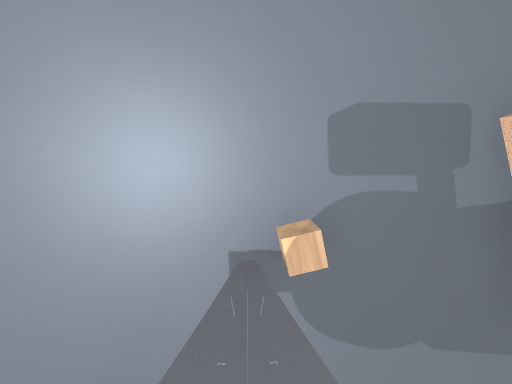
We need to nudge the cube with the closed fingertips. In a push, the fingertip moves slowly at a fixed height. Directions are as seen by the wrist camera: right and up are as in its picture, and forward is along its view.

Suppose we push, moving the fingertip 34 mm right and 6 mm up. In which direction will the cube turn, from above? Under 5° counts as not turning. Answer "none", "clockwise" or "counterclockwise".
counterclockwise
